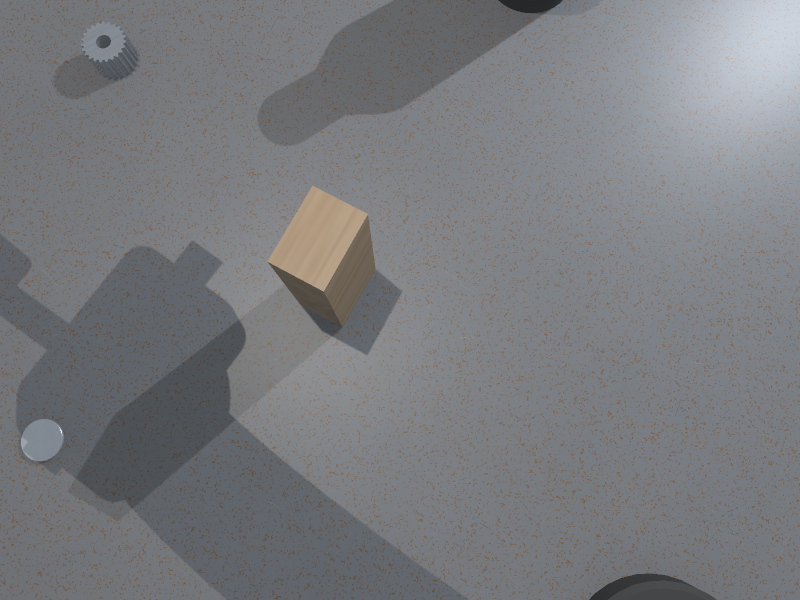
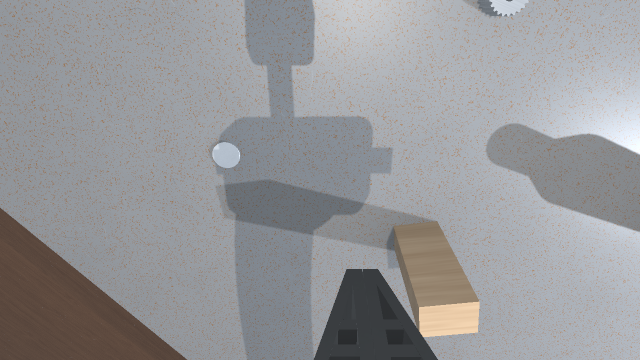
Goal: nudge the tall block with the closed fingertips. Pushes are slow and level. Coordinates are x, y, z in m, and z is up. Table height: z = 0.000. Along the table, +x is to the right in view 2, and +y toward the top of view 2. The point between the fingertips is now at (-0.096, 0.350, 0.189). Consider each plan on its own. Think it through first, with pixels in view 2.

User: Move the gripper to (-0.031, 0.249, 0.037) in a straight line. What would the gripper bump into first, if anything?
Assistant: Path of the gripper's tip: (361, 287) to (421, 255)
Height above the table: 0.189 m to 0.037 m
After 0.167 m, a finger hits the tall block at (454, 304).
Answer: The tall block

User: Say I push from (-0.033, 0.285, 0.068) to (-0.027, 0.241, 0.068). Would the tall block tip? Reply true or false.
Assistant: Center of mass: (429, 271)
Path: (436, 239) to (436, 291)
The push is 0.068 m up, and the edge of the base is 0.013 m past the center of mass.
Tipping takes table friction over about 0.2, and most tables have more.
Answer: true
